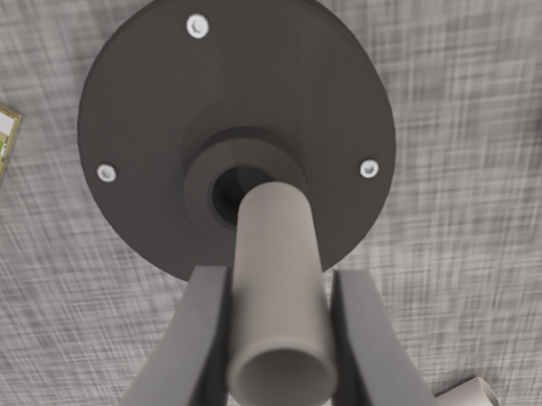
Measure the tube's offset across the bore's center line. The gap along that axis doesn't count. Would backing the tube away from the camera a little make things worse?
No
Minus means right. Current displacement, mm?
-8.1 mm
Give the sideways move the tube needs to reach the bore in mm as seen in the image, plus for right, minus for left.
-8.1 mm
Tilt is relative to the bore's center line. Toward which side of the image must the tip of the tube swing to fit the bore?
Right
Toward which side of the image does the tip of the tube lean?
Left
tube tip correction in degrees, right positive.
2.2
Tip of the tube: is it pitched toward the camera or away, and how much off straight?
Away, 1.8°
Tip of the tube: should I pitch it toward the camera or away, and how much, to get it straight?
Toward, 1.8°
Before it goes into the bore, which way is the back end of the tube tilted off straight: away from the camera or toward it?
The back end is tilted 1.8° toward the camera.
